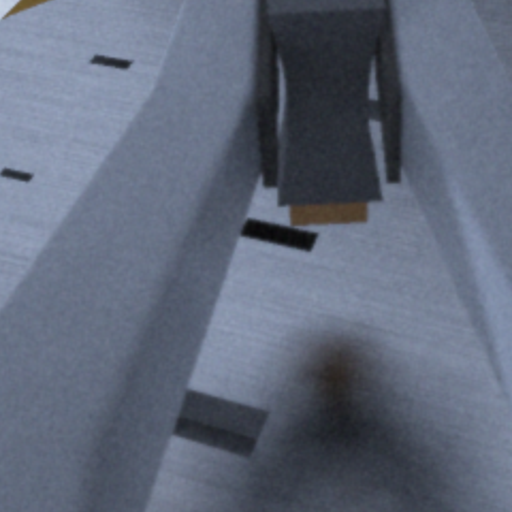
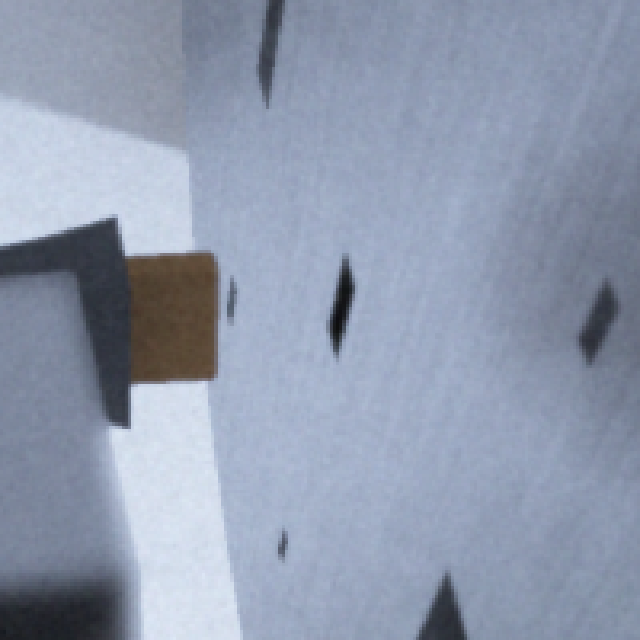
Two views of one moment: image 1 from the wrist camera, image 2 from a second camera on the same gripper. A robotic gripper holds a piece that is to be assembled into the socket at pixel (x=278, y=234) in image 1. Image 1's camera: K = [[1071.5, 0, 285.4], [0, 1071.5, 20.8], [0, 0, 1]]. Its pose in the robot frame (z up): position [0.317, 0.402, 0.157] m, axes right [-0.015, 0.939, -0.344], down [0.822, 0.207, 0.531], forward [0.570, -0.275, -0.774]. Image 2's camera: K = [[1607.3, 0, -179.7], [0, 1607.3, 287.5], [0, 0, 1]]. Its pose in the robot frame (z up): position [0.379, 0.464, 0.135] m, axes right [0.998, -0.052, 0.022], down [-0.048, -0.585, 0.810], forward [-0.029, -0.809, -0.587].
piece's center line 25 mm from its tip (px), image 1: (324, 20)
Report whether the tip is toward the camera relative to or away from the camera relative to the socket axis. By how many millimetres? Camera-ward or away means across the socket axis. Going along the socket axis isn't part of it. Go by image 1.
toward, 8 mm
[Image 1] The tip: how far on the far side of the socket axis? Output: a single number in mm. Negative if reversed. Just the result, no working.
-8
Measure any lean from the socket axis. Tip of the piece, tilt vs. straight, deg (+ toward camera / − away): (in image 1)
2°
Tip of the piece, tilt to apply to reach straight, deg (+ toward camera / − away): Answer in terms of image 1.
-2°
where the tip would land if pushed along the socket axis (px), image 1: (331, 282)
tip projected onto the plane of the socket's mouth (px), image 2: (377, 302)
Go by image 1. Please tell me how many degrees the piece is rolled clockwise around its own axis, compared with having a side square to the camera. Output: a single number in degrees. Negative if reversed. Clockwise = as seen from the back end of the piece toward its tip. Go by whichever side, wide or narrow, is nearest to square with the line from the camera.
-3
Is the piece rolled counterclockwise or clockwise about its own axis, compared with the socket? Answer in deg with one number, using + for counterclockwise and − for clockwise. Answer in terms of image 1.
+22
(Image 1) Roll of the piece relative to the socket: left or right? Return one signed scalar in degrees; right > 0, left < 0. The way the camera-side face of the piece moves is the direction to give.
+22
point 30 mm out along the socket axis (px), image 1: (262, 26)
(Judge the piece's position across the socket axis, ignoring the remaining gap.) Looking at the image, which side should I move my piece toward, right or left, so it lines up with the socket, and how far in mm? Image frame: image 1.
Left, 6 mm
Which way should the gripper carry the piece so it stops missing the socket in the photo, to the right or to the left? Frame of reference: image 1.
It should carry it to the left.
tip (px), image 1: (328, 217)
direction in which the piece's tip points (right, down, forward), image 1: [0.04, 0.85, 0.52]
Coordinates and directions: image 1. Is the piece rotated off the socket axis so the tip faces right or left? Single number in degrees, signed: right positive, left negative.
-1
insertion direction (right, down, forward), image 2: [0.99, -0.09, -0.09]
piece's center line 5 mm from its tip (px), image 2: (136, 320)
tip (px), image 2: (215, 316)
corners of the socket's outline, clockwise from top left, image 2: (345, 249), (355, 288), (336, 363), (327, 326)
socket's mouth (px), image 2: (341, 308)
